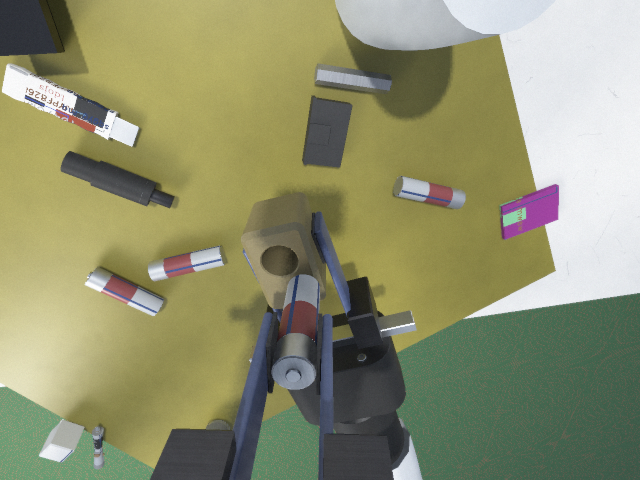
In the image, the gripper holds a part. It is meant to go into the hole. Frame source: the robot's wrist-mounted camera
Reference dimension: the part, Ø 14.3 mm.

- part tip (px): [303, 288]
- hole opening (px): [279, 261]
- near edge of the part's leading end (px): [305, 274]
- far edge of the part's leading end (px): [301, 301]
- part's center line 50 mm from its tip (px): [293, 373]
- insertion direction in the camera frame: [0.01, -0.53, 0.85]
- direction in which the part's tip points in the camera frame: [0.02, -0.41, 0.91]
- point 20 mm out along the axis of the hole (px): [274, 292]
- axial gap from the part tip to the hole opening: 3.1 mm
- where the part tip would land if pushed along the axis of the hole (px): [304, 283]
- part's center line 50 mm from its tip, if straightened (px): [296, 387]
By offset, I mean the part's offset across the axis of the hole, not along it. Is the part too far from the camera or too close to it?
Too far from the camera, by 10.2 mm.
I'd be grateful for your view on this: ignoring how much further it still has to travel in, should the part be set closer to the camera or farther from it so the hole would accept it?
closer
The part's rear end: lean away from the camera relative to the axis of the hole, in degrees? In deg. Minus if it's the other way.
-7.2
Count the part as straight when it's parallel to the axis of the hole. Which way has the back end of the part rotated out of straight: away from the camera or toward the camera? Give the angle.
Toward the camera, 7.2°
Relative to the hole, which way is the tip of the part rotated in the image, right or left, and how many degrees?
Right, 1.8 degrees
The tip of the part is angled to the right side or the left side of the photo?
It is angled to the right side.
